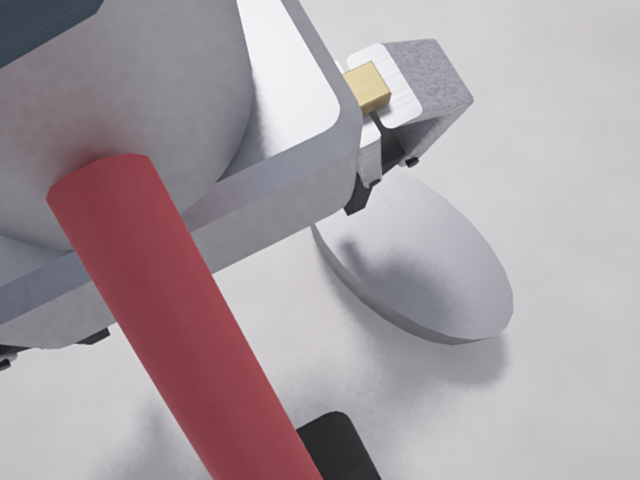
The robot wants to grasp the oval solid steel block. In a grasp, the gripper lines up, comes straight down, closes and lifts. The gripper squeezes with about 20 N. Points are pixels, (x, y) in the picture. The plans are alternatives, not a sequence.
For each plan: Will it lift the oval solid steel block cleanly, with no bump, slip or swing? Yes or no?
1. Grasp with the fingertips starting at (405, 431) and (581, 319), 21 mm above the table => No
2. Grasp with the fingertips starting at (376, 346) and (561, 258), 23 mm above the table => No
